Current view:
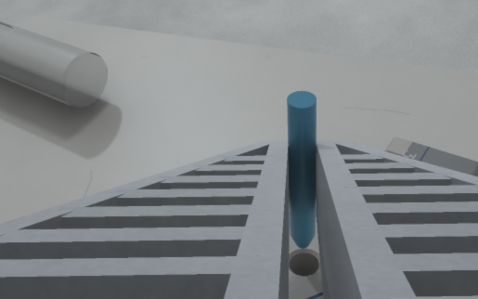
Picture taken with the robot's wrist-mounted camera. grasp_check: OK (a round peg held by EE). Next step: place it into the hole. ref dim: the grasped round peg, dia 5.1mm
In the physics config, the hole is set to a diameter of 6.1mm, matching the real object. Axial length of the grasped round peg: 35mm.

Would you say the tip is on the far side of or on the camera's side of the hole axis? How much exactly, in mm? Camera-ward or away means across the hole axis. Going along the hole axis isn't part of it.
3.0 mm to the far side

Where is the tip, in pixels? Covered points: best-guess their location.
(302, 243)

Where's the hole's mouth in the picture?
(304, 262)

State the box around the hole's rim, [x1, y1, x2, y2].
[288, 250, 319, 273]

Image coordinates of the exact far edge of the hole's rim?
(304, 250)

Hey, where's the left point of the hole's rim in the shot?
(288, 262)

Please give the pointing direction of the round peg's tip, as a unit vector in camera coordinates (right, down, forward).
[0.01, 0.83, 0.56]

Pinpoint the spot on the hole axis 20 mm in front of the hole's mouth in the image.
(303, 186)

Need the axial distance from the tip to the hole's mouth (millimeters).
2.2

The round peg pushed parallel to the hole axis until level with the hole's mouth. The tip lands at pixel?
(302, 250)
